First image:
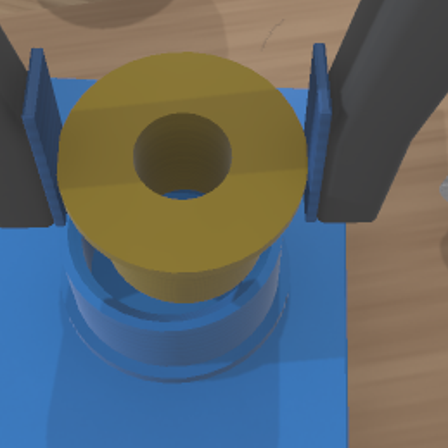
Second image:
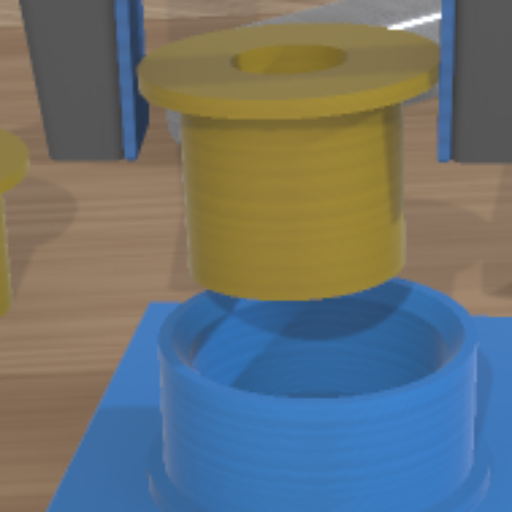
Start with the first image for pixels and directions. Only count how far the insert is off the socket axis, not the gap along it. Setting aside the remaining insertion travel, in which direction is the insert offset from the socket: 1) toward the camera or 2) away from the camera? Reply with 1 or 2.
1

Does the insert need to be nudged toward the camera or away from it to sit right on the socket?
Away from it

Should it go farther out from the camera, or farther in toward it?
Farther out from the camera, 4.2 mm.

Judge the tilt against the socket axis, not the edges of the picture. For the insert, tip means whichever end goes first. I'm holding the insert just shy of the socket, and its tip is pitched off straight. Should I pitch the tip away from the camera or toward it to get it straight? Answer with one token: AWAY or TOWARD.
TOWARD

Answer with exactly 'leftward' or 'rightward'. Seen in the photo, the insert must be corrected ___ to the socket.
leftward

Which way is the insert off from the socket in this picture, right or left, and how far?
Right, 2.2 mm
